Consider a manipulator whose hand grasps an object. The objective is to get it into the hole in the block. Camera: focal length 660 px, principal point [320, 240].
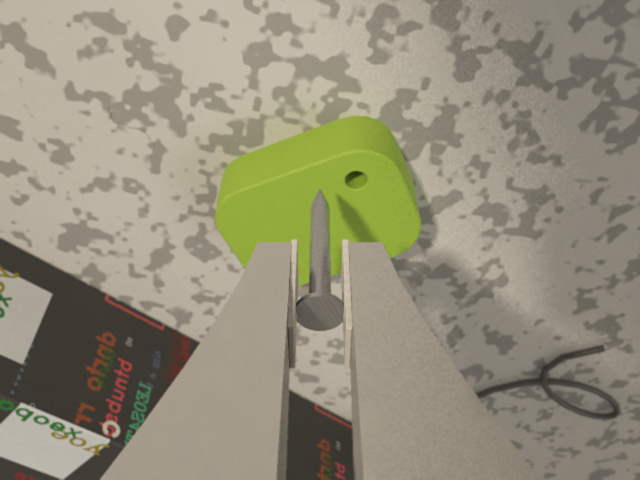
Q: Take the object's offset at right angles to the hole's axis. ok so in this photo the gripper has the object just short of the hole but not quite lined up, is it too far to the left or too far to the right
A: too far to the left

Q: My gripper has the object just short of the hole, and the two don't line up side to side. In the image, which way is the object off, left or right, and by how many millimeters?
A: Left, 8.1 mm

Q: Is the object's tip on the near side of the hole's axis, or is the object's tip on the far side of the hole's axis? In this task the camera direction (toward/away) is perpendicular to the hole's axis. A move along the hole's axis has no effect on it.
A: Near side

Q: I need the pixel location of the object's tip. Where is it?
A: [319, 190]

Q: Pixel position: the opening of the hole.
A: [356, 181]

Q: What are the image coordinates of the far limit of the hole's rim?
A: [356, 189]

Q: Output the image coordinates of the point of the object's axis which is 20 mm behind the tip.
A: [319, 252]

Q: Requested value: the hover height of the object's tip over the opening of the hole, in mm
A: 8.0 mm

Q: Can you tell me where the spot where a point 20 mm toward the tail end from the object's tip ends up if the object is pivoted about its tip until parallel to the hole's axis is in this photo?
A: [319, 252]

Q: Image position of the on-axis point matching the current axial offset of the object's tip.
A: [357, 202]

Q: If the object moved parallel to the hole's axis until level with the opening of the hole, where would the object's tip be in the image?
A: [319, 168]
